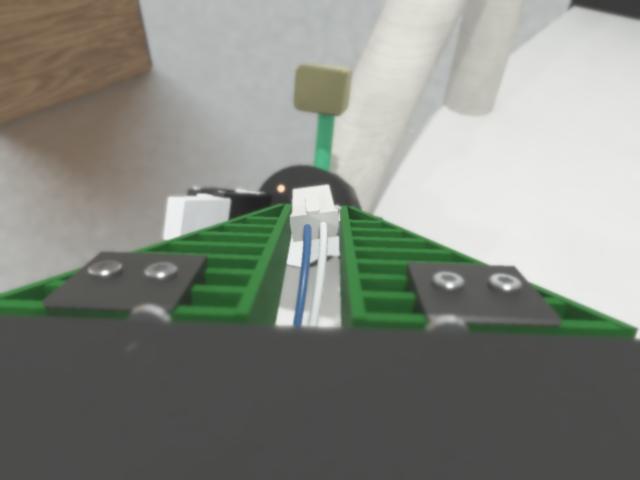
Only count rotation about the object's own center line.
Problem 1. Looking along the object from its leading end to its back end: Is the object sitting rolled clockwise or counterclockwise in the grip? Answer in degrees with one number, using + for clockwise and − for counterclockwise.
9

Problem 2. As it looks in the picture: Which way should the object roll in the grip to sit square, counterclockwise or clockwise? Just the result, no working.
Clockwise
